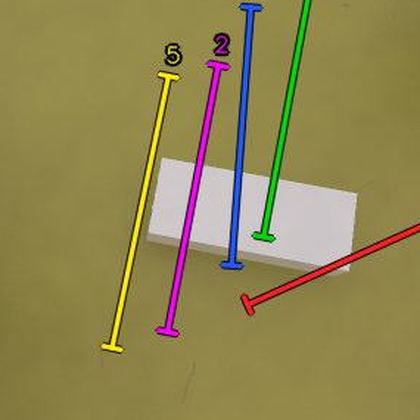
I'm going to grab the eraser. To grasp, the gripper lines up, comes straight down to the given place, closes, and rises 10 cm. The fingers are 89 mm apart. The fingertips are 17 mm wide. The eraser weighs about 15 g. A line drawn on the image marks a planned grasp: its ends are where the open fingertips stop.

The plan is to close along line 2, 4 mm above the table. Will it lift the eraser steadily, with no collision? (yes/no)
yes
